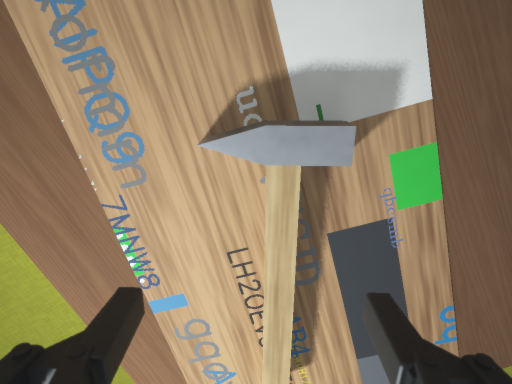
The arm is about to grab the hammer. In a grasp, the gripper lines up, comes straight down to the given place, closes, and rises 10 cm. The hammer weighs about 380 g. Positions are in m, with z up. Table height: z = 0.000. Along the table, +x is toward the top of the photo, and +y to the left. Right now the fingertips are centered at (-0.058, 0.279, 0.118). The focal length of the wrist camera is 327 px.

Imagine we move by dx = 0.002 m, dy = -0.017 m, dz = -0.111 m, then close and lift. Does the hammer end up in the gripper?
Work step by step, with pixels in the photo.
Open fingertips: (222, 193) and (339, 195)
Their height above the table: 0.007 m
Way in: clear.
The fingers overlap it by 0.011 m from their tips.
Width at the pads: 0.021 m
Once gripped, the pads press on it head-on.
Weight: about 380 g
Center of mass: (287, 162), 0.024 m horizontally from the middle of where it's gripped
The pads can hold that.
Answer: Yes.

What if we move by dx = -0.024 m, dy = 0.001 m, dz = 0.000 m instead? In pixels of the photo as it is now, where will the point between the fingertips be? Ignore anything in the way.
(251, 353)
